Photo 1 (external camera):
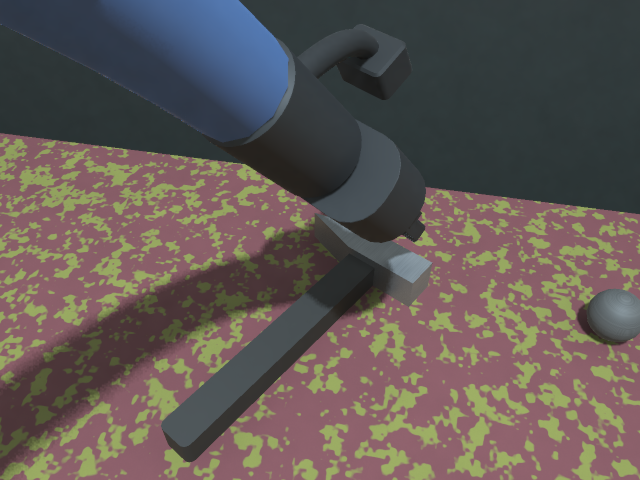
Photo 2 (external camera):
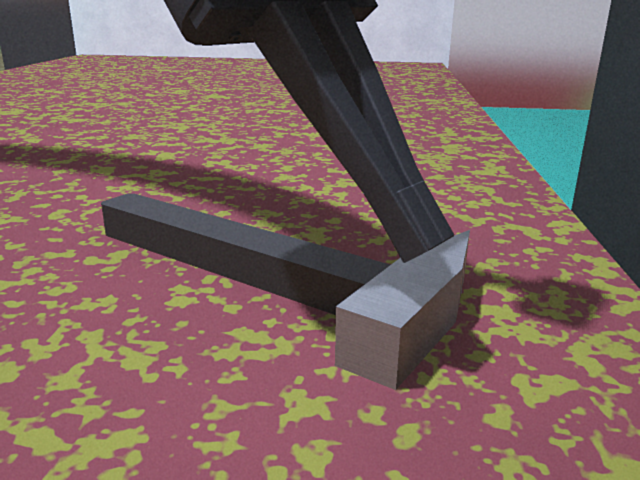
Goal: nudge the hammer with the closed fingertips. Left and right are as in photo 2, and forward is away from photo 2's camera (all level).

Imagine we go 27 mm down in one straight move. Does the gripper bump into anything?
Yes.
